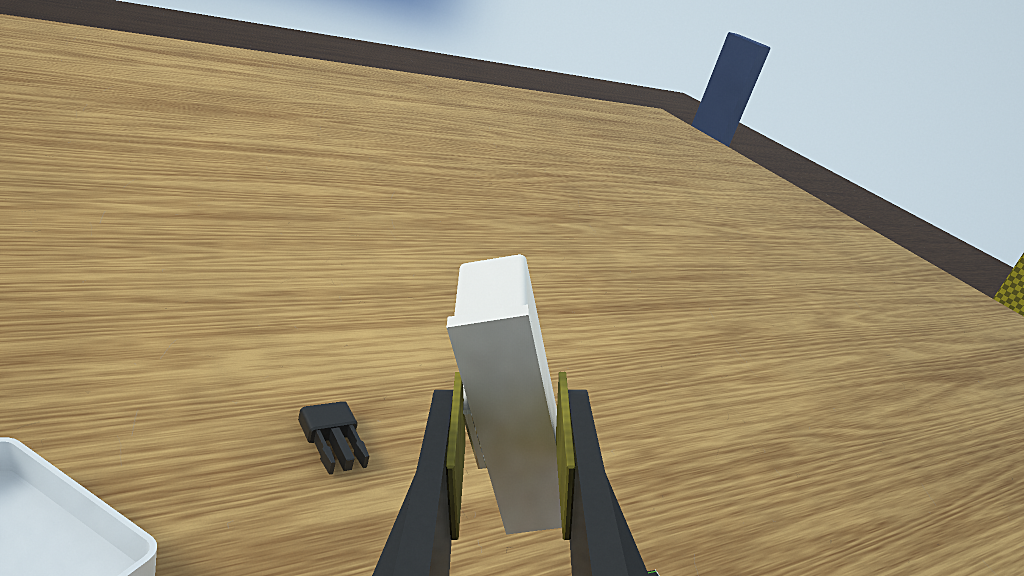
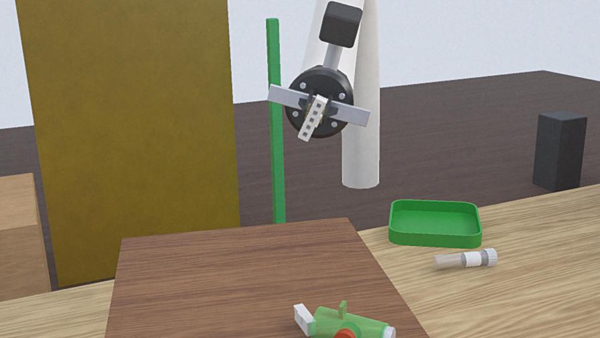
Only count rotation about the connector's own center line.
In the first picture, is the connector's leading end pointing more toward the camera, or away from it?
away

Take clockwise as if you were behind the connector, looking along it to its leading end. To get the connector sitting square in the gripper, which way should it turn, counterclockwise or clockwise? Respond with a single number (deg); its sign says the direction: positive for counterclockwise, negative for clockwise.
-11
